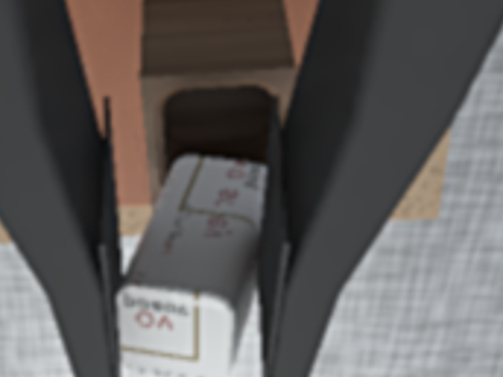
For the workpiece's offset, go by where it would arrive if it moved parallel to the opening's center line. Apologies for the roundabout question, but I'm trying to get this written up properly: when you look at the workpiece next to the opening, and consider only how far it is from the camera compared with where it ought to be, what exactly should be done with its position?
Move it closer to the camera

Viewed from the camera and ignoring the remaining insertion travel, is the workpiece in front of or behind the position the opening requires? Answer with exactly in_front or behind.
behind

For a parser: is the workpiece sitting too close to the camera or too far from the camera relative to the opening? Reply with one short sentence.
It is too far from the camera.

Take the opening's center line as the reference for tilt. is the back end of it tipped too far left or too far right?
left

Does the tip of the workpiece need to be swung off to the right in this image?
No.

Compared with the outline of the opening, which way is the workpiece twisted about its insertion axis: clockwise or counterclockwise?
It's twisted clockwise.

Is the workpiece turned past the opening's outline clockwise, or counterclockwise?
clockwise
